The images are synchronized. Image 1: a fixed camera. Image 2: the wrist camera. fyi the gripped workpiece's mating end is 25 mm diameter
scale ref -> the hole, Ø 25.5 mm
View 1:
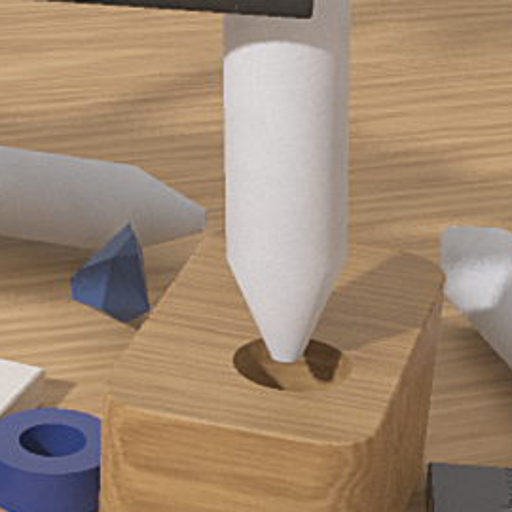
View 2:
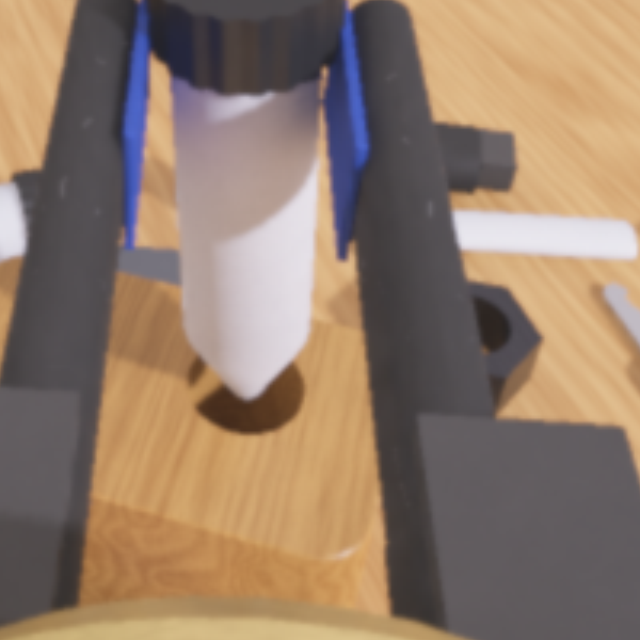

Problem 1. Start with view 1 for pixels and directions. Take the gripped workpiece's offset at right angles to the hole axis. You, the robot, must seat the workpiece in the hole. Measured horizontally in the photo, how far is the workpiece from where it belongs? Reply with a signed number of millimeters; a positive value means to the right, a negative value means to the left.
-1.3 mm
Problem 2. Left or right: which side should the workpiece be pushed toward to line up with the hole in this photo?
right
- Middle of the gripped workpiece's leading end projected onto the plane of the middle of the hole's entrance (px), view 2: (246, 390)
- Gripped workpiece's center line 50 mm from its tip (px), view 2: (246, 227)
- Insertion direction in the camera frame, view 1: [-0.07, 0.84, 0.54]
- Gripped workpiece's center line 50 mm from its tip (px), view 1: (286, 125)
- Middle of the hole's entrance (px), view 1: (292, 363)
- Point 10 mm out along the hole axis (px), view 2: (248, 354)
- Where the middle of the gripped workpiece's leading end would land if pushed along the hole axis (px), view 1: (286, 363)
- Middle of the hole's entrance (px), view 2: (245, 385)
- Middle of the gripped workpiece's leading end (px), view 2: (246, 385)
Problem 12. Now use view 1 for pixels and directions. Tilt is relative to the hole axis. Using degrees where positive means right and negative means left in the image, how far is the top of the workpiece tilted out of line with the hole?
-4.2°
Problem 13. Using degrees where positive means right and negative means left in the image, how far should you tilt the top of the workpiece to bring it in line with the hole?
4.2°
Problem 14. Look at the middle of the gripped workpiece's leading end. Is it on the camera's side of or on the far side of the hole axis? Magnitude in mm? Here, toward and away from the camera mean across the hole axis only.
Camera's side, 0.1 mm
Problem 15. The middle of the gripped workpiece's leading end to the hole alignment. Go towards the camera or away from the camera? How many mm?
Away, 0.1 mm
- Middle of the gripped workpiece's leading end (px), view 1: (286, 356)
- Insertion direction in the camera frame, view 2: [-0.01, 0.80, 0.60]
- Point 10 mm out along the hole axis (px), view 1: (295, 321)
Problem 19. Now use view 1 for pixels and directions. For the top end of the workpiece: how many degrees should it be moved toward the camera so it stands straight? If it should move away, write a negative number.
+3.8°
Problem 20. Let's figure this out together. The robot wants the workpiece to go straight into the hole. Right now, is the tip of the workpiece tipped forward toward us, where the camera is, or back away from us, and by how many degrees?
Forward toward us, 3.8 degrees.
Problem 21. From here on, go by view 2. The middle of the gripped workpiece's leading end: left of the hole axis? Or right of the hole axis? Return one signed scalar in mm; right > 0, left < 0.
0.2
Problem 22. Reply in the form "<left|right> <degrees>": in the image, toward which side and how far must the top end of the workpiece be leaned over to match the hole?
right 3.6
